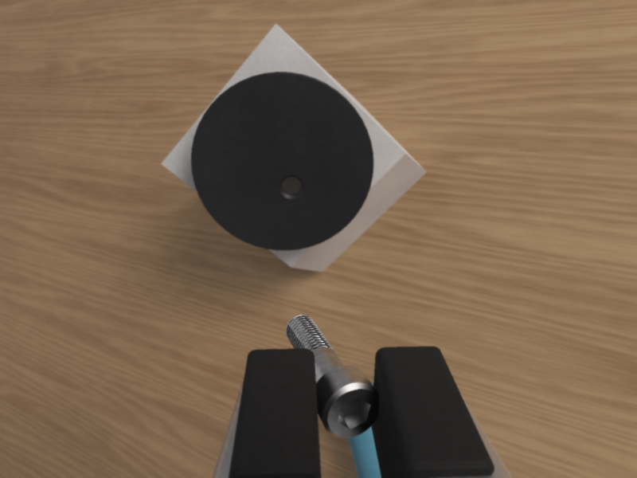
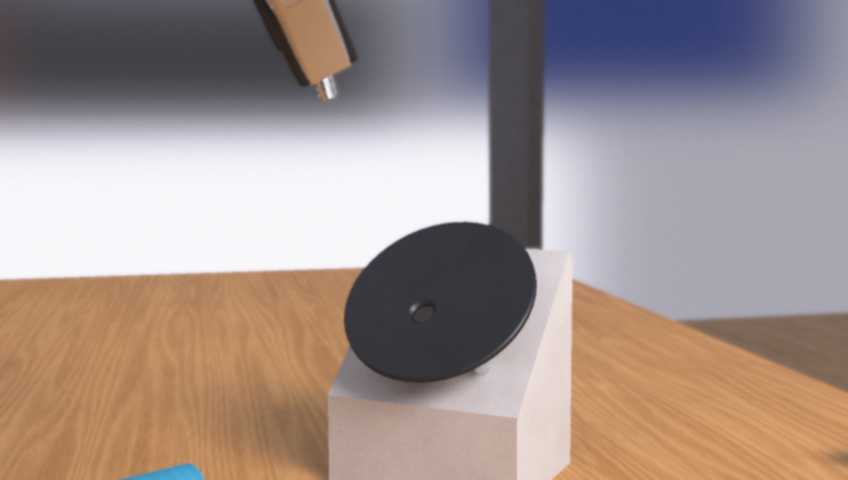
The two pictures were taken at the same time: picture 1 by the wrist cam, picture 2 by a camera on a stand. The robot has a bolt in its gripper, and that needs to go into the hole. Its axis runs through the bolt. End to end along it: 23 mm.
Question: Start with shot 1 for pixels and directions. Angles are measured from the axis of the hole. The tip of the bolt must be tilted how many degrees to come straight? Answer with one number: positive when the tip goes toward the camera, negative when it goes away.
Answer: +7°

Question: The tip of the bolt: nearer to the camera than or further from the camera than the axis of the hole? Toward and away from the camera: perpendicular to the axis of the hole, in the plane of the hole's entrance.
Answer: Nearer

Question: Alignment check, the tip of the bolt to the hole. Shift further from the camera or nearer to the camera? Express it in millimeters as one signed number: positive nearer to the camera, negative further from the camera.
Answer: -3
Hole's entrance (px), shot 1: (291, 186)
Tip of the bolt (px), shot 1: (299, 327)
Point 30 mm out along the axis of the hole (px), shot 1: (290, 221)
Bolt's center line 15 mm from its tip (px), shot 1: (331, 377)
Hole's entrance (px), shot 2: (422, 311)
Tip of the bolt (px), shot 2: (327, 93)
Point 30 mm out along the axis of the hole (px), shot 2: (388, 243)
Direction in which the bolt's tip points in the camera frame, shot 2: [0.08, 0.51, 0.86]
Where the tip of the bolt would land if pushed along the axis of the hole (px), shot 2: (433, 311)
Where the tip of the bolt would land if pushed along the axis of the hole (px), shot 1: (298, 178)

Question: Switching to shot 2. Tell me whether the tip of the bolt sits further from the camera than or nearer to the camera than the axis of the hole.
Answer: Nearer

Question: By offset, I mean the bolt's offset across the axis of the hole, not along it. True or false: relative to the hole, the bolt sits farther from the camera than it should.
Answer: False
